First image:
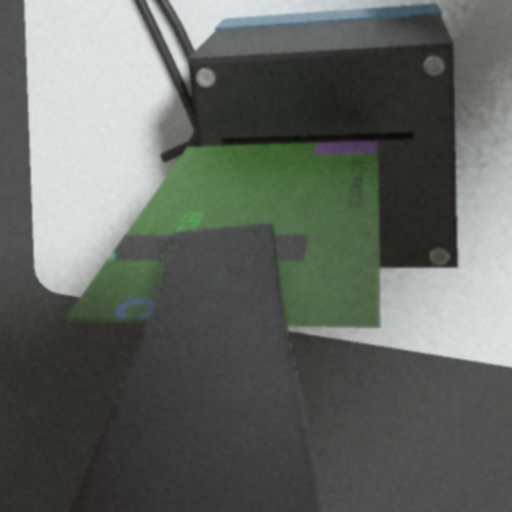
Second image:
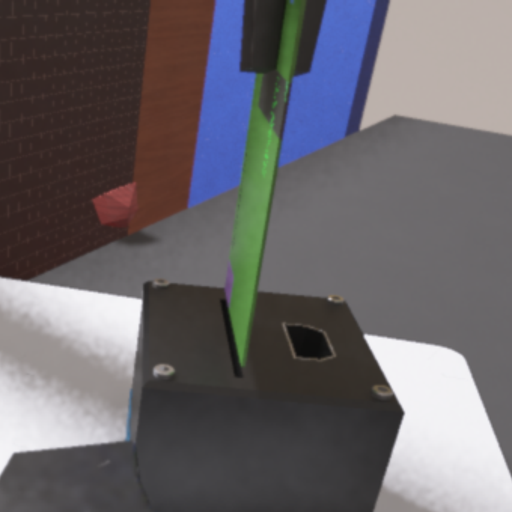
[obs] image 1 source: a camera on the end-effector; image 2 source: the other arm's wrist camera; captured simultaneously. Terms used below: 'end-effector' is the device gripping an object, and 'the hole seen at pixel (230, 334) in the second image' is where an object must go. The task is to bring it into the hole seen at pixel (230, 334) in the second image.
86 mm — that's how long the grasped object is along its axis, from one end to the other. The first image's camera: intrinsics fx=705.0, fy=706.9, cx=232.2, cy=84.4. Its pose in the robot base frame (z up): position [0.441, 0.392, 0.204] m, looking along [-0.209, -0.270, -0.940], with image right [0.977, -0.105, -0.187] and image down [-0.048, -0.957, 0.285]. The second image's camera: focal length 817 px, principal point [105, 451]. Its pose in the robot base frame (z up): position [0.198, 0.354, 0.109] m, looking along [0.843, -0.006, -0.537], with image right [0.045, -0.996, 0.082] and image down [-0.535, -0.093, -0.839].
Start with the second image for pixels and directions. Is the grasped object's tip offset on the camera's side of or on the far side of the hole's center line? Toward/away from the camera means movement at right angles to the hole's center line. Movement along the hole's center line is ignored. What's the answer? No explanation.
Camera's side
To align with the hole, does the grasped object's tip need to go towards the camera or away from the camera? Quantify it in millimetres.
Away, 9 mm
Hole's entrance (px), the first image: [314, 138]
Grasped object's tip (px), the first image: [279, 145]
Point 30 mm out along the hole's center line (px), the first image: [305, 181]
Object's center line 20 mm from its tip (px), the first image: [270, 172]
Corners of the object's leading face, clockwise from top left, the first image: [192, 146], [372, 141], [372, 144], [192, 149]
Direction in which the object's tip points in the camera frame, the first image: [0.19, -0.26, 0.95]
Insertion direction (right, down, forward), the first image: [0.19, -0.29, 0.94]
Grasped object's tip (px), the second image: [233, 324]
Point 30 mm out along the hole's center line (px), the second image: [248, 234]
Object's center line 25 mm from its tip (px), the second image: [247, 236]
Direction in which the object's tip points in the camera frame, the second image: [-0.06, 0.84, 0.54]
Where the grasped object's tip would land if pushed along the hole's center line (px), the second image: [229, 347]
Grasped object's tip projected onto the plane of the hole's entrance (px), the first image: [283, 136]
